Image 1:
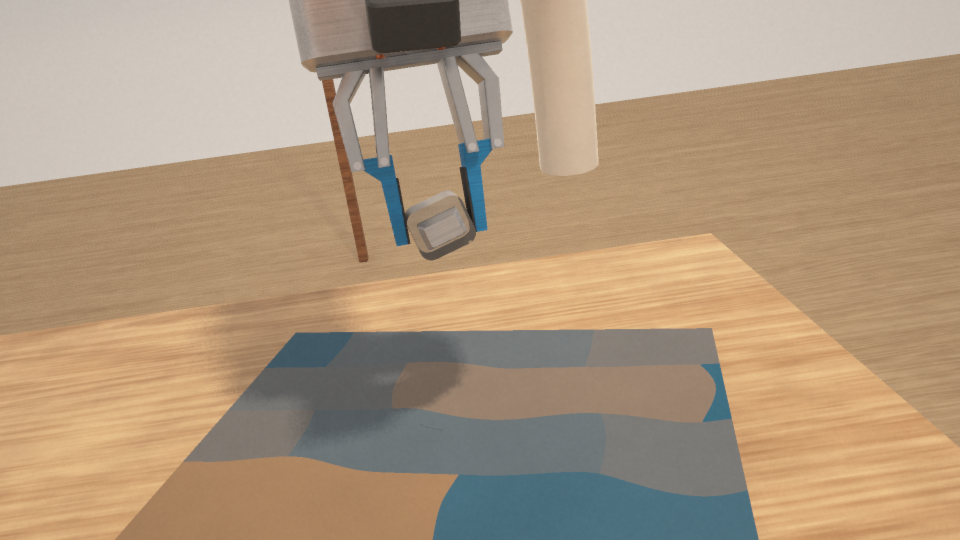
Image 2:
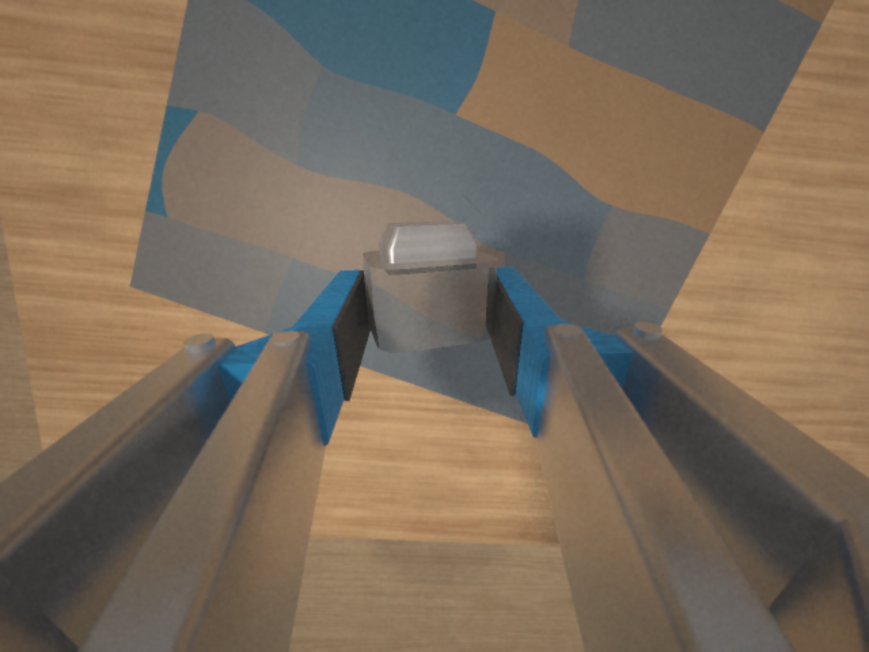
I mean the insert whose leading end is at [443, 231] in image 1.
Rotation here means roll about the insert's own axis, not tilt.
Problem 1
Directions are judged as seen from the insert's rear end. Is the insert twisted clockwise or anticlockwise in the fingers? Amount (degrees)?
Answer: 16° clockwise

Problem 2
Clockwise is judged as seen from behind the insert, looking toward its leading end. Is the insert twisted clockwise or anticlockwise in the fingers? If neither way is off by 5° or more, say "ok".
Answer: clockwise

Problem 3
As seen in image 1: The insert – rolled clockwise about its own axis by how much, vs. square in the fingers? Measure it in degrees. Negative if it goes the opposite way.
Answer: -16

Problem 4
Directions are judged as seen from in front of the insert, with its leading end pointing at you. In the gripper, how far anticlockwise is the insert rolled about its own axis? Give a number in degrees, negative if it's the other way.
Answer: 16
